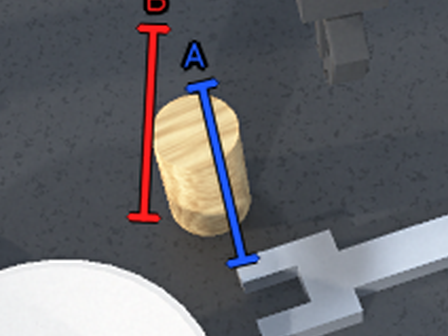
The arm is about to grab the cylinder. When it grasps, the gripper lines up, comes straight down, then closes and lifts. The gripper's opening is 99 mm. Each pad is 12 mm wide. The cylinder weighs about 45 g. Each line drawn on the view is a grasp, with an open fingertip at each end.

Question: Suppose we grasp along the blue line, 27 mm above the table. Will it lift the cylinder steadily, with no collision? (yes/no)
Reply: yes
